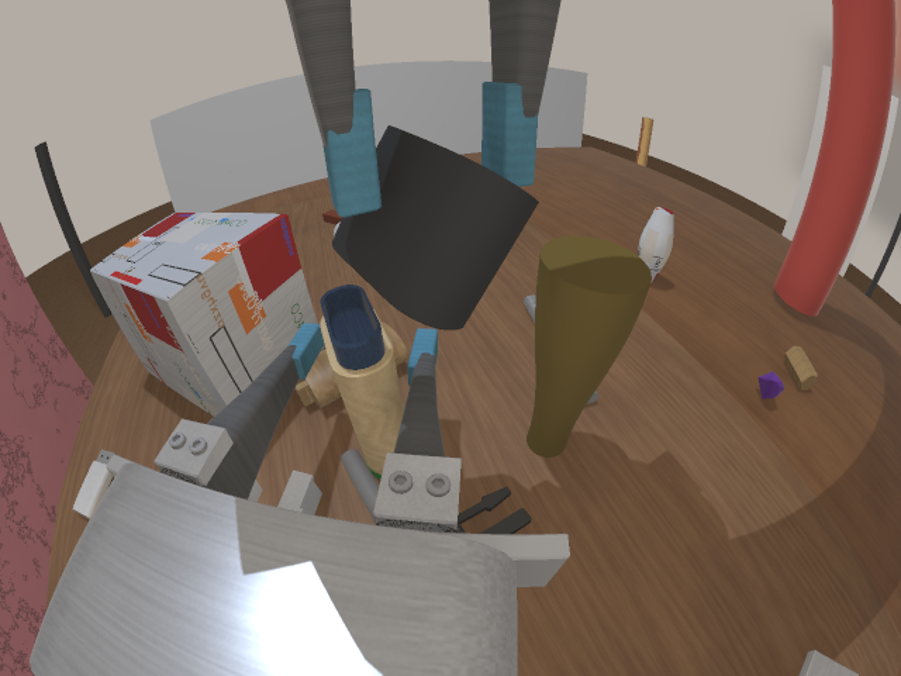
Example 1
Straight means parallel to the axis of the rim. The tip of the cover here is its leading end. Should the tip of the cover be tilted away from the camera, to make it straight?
Yes
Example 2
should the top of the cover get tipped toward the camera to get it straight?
yes
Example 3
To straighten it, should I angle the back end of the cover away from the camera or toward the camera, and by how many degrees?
Toward the camera, 6 degrees
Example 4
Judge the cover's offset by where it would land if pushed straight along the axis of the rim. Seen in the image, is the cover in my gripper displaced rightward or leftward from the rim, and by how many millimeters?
Rightward, 13.4 mm
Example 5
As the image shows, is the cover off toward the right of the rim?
Yes
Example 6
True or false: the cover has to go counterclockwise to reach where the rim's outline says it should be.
False.
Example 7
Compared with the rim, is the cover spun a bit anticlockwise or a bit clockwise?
anticlockwise
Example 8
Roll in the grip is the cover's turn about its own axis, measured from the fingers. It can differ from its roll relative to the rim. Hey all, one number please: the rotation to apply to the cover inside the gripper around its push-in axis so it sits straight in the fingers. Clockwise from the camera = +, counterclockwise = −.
21°
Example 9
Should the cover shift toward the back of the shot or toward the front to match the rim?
Toward the back
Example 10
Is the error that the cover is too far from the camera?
No
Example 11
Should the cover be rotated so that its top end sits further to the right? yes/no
no
